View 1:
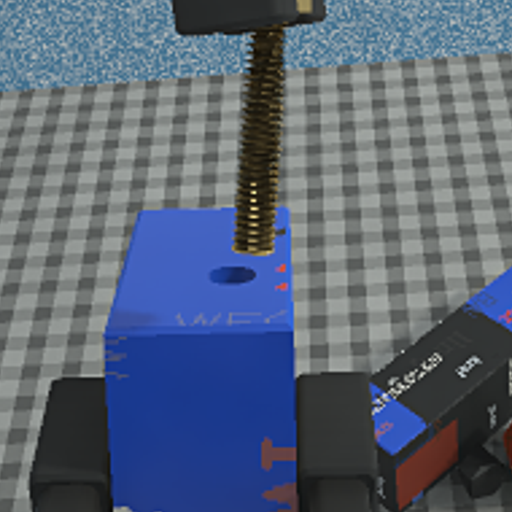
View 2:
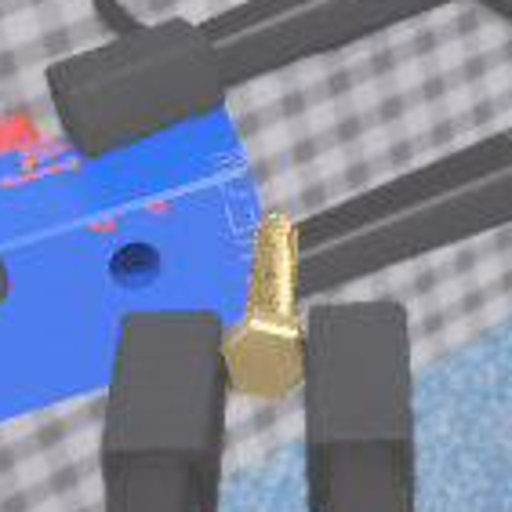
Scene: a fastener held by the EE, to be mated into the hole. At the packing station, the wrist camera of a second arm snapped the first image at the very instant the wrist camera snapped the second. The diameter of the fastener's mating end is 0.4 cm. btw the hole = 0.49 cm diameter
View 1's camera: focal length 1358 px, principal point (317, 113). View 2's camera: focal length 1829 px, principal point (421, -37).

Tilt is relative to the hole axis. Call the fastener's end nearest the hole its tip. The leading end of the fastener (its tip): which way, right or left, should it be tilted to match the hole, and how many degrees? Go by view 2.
Left, 11°
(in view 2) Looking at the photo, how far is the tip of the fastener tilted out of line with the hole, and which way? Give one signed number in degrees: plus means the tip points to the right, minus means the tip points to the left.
11°
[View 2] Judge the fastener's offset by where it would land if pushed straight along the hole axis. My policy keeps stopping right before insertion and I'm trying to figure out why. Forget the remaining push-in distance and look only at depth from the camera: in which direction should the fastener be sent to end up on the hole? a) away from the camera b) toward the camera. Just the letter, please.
a
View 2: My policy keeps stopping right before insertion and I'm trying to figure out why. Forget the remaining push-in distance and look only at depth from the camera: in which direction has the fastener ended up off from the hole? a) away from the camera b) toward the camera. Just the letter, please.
b
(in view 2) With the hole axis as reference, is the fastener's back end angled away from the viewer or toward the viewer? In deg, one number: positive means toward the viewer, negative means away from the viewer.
5
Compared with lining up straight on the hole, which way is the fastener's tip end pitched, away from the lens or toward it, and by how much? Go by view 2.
Away from the lens, 5°
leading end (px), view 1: (253, 251)
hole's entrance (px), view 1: (231, 275)
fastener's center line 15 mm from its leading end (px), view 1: (264, 85)
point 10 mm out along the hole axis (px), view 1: (228, 180)
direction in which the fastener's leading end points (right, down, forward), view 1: [-0.07, 0.99, 0.08]
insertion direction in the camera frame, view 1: [0.01, 0.96, 0.27]
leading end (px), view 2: (276, 234)
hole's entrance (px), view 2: (135, 266)
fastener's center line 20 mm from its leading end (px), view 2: (266, 337)
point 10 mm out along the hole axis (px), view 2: (146, 317)
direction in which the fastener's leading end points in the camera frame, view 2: [-0.04, -0.26, 0.96]
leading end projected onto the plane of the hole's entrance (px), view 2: (262, 199)
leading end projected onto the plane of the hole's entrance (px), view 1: (255, 328)
